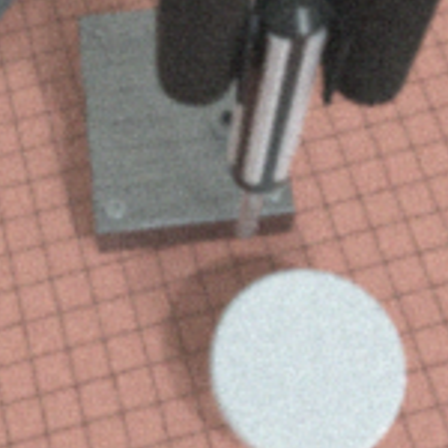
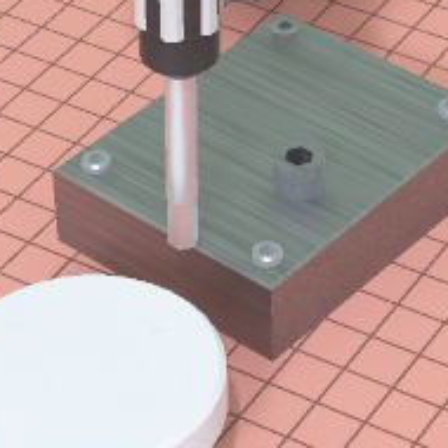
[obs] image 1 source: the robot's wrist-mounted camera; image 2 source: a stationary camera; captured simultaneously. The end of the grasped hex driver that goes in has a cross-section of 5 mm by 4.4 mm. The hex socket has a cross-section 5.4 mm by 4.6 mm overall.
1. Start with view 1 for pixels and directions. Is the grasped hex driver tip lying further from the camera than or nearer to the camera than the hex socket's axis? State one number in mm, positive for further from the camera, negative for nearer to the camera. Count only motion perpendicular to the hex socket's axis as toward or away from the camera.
-29.1
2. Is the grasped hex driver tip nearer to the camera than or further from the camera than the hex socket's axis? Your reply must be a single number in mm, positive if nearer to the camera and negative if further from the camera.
29.1
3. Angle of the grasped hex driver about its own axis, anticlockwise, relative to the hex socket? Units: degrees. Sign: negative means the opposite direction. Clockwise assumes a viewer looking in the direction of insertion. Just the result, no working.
-6
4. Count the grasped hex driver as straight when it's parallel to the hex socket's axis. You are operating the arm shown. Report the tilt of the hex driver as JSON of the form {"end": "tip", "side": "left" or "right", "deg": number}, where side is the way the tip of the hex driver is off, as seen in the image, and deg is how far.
{"end": "tip", "side": "left", "deg": 2}
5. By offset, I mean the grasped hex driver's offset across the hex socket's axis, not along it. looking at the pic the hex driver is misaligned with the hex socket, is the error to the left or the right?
to the right
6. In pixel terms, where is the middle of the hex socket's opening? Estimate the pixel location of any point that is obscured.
(228, 118)
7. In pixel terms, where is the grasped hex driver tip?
(244, 230)
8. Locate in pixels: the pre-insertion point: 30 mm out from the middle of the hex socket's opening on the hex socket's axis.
(232, 64)
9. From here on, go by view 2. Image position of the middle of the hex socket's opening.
(299, 156)
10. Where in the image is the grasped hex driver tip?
(182, 241)
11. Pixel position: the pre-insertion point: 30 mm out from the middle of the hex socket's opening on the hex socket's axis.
(297, 13)
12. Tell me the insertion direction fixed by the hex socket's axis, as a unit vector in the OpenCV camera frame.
[0.01, 0.83, 0.56]
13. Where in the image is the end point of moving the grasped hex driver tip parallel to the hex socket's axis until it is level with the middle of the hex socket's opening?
(183, 242)
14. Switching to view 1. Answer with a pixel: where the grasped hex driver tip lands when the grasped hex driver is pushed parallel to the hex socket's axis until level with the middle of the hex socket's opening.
(244, 230)
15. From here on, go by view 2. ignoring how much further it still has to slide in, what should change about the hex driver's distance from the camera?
make it farther
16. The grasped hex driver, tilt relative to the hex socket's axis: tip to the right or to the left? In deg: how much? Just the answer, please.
1° left
